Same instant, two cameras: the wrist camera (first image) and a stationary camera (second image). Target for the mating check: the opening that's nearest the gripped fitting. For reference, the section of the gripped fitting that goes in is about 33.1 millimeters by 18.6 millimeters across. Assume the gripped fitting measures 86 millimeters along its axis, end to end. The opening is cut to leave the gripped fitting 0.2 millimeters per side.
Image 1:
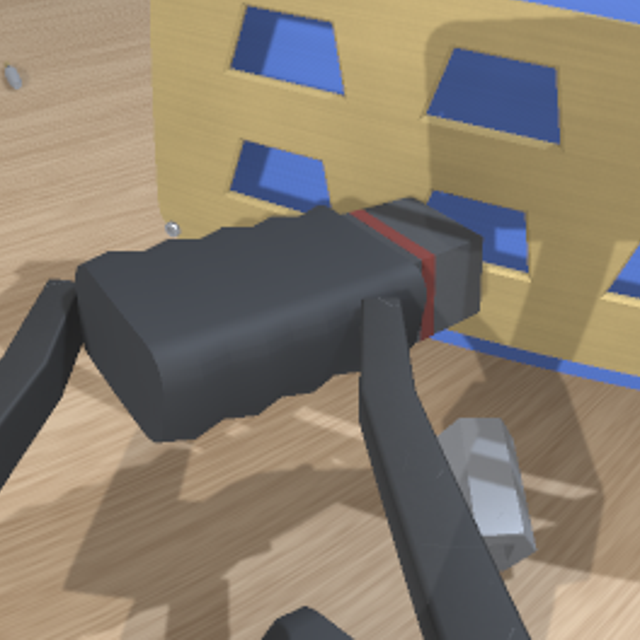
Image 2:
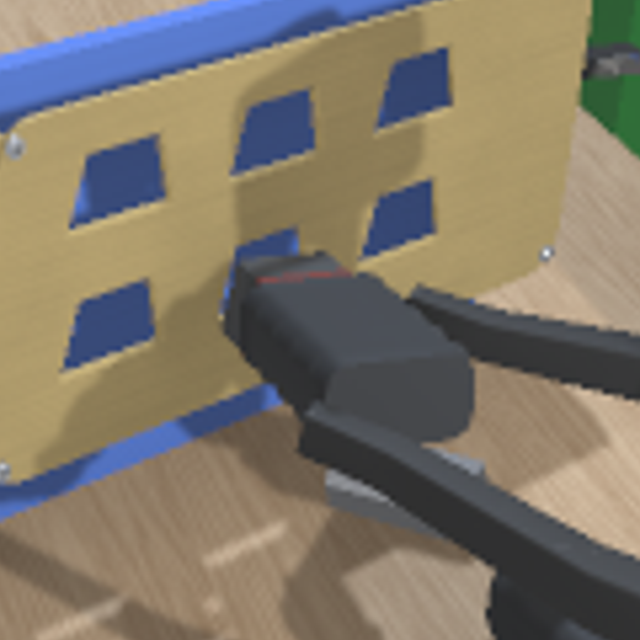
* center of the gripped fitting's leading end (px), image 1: (440, 248)
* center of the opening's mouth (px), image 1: (471, 234)
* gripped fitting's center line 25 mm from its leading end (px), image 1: (366, 274)
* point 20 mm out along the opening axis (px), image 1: (452, 278)
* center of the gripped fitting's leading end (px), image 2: (279, 287)
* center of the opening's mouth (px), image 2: (267, 270)
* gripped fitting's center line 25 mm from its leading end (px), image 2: (311, 318)
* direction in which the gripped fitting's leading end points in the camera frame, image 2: [-0.25, -0.29, 0.92]
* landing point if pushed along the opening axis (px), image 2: (252, 274)
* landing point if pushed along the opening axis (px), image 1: (450, 227)

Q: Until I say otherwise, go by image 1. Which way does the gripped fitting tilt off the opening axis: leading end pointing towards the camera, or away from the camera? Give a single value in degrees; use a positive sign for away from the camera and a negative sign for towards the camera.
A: 3.2

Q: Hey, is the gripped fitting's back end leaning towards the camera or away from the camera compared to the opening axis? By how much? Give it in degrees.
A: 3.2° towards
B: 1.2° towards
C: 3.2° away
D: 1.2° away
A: A

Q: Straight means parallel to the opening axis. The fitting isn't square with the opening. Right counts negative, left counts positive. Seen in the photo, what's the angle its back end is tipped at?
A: 29.1°

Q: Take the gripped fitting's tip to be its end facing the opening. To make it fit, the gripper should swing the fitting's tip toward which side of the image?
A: Left

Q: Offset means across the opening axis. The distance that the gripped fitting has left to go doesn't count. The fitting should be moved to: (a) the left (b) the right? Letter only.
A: b

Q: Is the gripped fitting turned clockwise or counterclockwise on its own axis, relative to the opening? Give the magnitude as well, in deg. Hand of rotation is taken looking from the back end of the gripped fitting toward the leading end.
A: 0.2° counterclockwise
